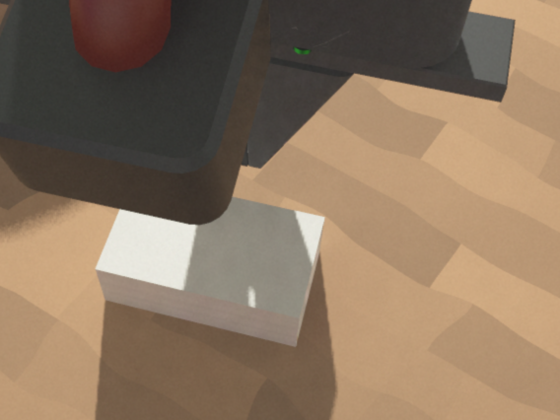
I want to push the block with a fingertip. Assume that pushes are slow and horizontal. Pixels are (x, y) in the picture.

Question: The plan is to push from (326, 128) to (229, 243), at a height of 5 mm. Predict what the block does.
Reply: It slides along with almost no turn.
